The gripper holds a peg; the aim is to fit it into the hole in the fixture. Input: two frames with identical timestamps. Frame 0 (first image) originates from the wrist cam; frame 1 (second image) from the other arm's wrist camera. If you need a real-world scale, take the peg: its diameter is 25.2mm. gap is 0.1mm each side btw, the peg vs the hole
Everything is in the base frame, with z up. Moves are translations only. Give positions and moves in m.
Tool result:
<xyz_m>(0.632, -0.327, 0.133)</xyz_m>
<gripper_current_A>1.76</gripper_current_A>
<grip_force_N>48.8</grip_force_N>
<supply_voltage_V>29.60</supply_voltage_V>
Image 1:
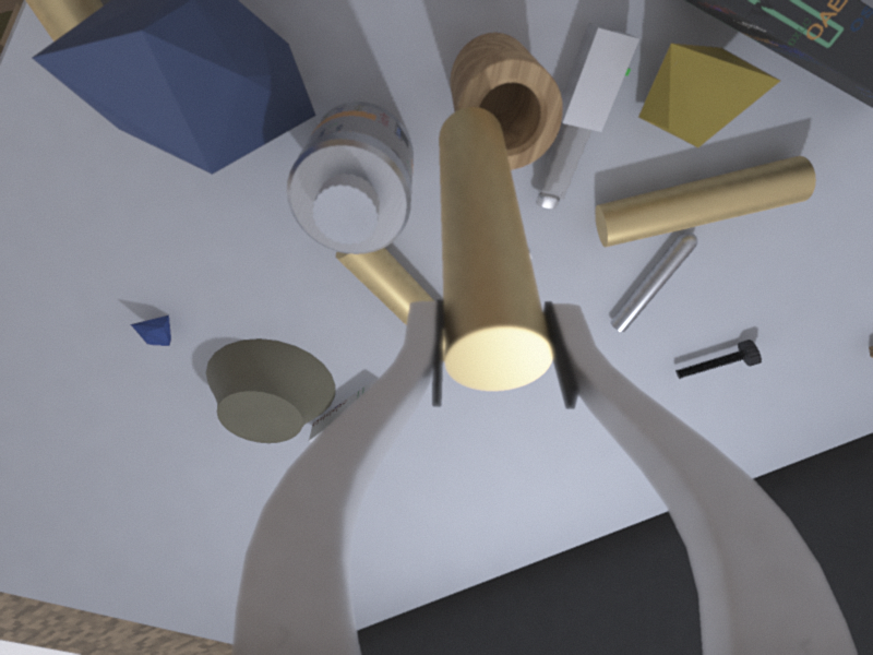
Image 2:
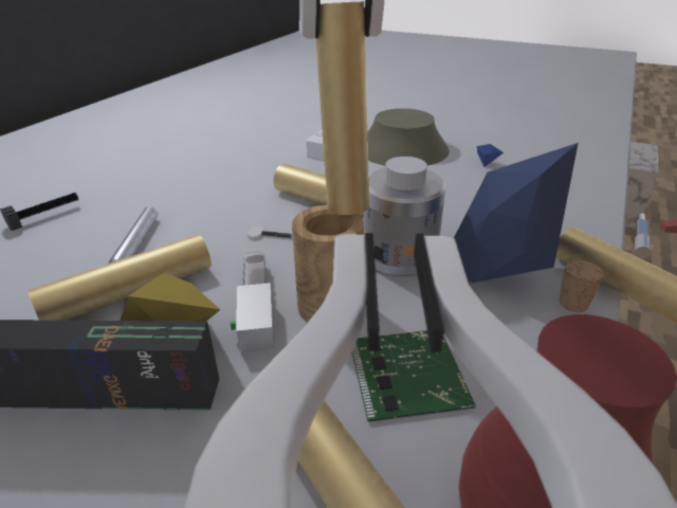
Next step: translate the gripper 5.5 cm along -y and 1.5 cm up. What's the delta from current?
(0.000, -0.055, 0.015)
